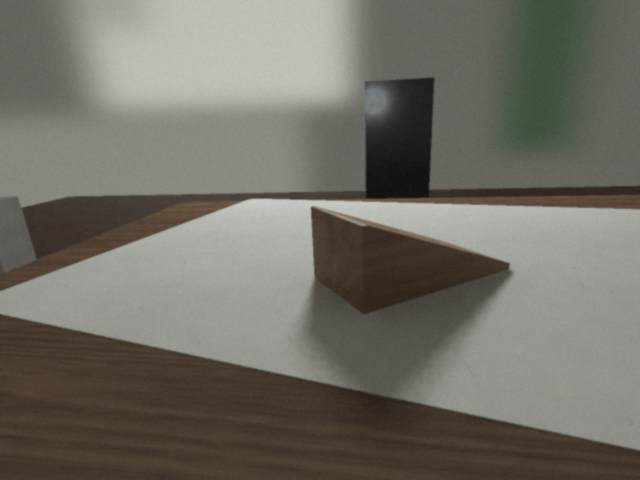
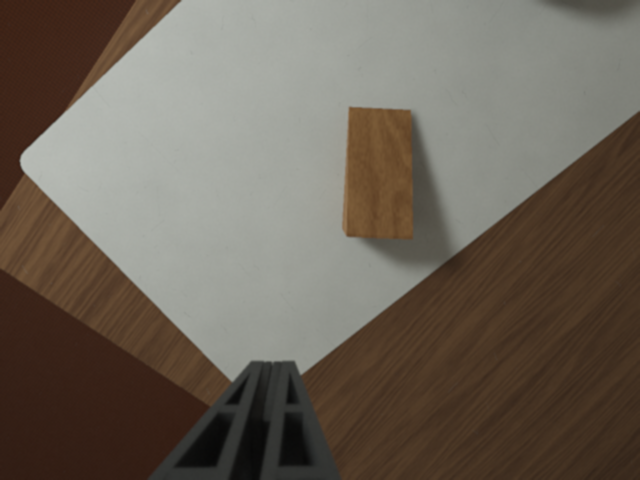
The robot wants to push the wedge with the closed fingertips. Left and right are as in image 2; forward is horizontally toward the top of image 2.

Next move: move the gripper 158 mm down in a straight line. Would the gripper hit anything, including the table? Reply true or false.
false
